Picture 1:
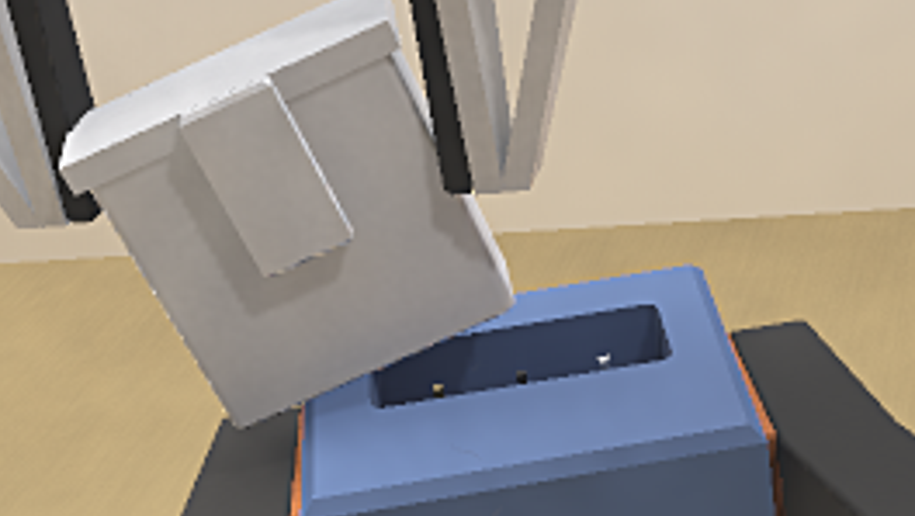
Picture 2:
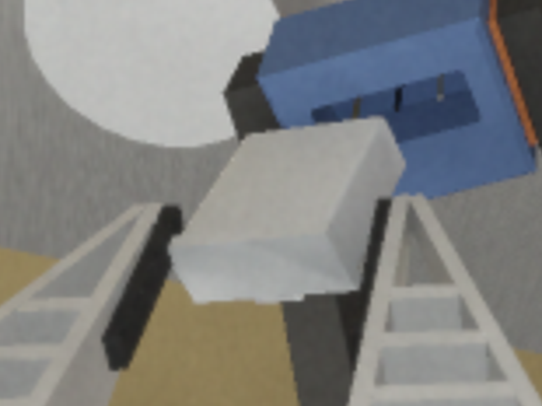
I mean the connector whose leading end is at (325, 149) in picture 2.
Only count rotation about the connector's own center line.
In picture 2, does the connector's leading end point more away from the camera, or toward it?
Away
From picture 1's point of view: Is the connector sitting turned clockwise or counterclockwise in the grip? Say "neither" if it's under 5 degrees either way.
Counterclockwise
